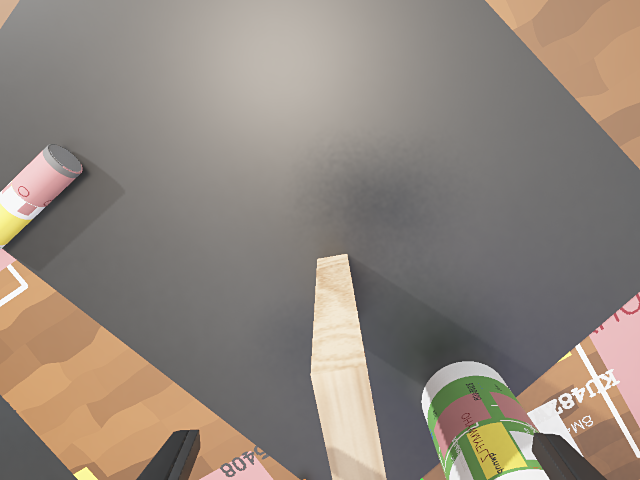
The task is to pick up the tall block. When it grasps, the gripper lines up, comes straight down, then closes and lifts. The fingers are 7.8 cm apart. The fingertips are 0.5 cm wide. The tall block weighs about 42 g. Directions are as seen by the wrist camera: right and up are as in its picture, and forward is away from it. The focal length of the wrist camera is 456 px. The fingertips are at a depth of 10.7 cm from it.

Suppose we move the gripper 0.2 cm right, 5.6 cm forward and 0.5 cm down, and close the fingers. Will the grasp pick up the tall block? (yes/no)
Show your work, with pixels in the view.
Open fingertips: (247, 384) and (465, 386)
Their height above the table: 8.3 cm
Way in: clear.
The fingers overlap it by 3.1 cm from their tips.
Width at the pads: 1.6 cm
Once gripped, the pads press on it head-on.
Weight: about 42 g
Center of mass: (342, 339), 0.5 cm horizontally from the middle of where it's gripped
The pads can hold that.
Answer: yes

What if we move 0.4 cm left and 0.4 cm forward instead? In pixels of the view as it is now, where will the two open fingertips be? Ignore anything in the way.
(189, 430) and (508, 433)

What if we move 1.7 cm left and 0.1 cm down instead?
(130, 442) and (461, 445)

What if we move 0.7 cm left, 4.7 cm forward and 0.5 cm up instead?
(214, 363) and (445, 365)

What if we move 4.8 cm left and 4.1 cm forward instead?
(87, 383) and (325, 385)

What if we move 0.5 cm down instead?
(200, 459) and (531, 463)

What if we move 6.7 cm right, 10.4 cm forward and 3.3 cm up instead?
(404, 270) and (573, 271)

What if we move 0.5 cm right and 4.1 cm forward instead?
(248, 383) and (488, 385)
